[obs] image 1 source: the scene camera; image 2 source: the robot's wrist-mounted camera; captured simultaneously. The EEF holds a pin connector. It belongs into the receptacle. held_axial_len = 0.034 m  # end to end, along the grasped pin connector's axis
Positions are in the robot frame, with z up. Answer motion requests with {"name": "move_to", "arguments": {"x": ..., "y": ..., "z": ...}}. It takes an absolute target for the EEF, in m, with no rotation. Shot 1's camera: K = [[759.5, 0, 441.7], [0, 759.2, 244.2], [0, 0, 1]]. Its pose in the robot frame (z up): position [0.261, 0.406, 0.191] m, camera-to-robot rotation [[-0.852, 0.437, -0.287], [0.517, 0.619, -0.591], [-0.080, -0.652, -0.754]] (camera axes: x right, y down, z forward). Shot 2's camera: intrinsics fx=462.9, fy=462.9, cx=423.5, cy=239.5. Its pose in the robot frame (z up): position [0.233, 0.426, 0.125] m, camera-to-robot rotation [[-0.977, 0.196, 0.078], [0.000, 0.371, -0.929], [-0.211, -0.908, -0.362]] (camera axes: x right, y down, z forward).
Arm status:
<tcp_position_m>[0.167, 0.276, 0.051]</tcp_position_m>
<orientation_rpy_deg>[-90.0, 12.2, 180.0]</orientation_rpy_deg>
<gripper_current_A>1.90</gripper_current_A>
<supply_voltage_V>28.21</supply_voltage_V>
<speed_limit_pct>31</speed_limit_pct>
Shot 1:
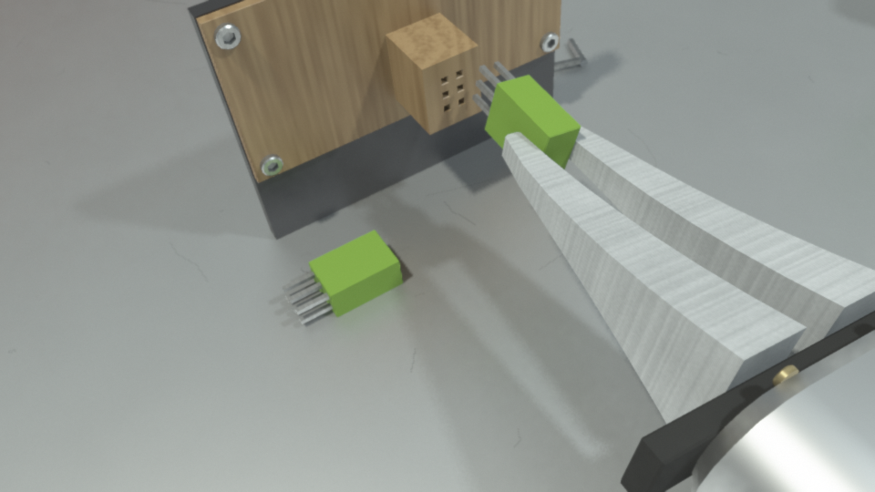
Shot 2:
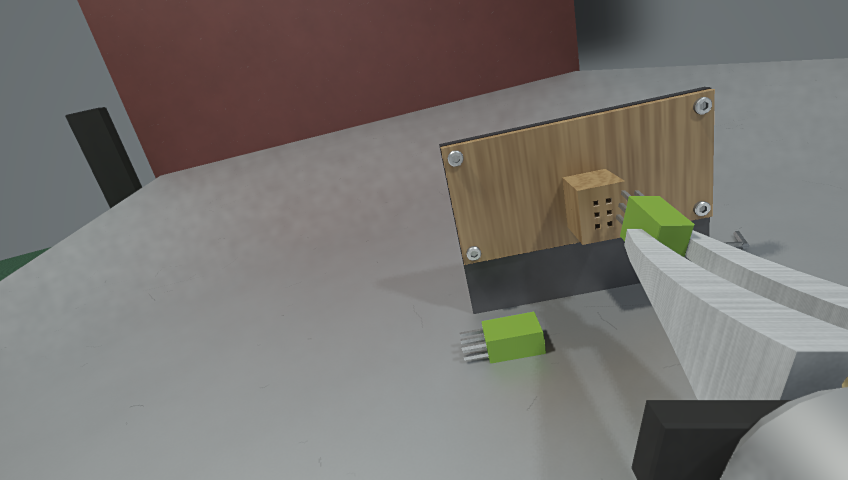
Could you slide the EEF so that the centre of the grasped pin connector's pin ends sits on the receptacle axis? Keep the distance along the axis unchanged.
{"name": "move_to", "arguments": {"x": 0.174, "y": 0.276, "z": 0.046}}
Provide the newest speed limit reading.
31%
